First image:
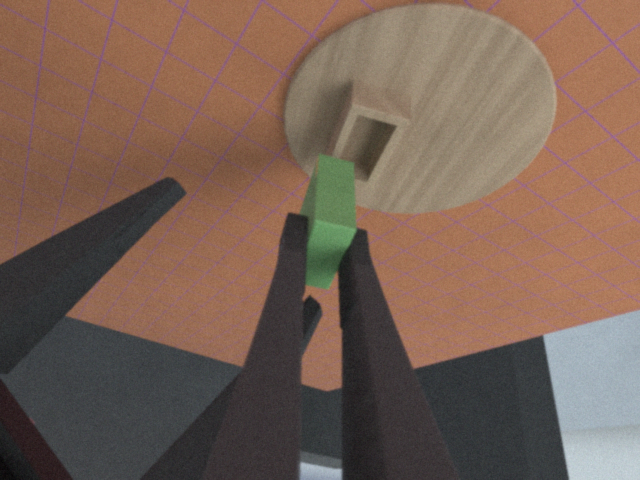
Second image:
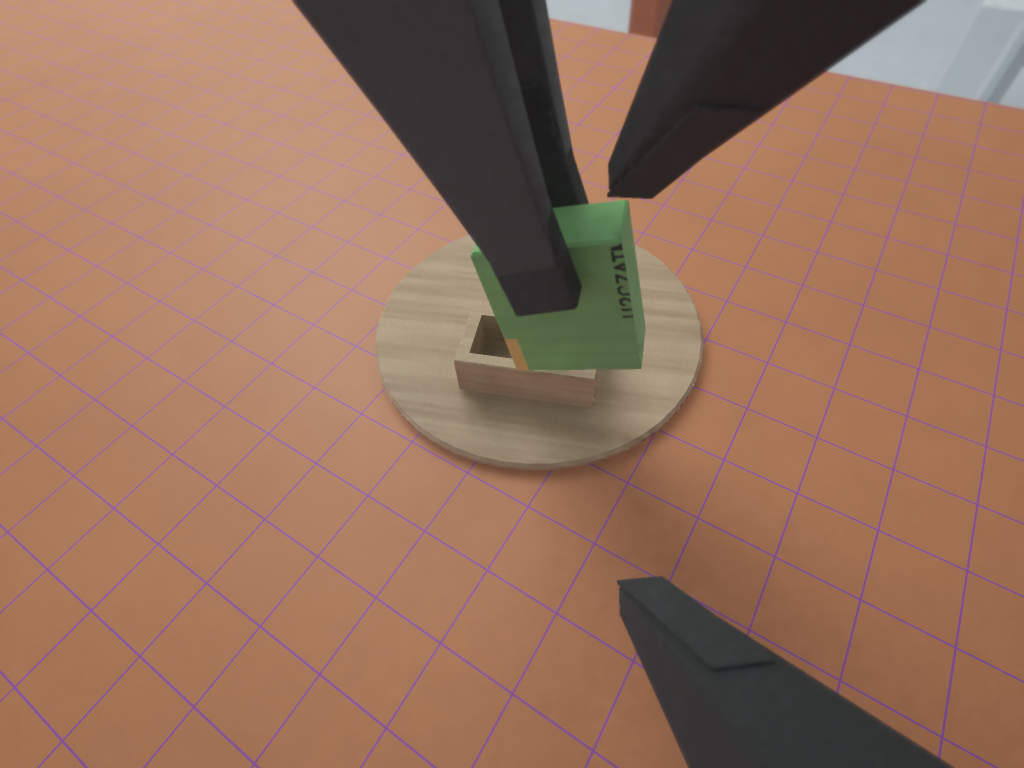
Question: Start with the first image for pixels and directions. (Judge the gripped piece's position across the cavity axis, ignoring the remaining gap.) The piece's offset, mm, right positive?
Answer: -13.2 mm
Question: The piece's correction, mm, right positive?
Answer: 13.2 mm
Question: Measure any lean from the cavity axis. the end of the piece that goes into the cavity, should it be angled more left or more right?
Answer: right
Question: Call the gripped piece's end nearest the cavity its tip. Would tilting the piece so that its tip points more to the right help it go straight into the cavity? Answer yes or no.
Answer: yes
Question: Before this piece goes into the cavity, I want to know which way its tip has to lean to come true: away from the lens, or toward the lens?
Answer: Toward the lens
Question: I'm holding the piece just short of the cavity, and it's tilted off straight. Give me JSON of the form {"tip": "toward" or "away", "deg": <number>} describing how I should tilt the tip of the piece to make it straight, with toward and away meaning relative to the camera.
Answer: {"tip": "toward", "deg": 13}
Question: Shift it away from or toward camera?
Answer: Toward
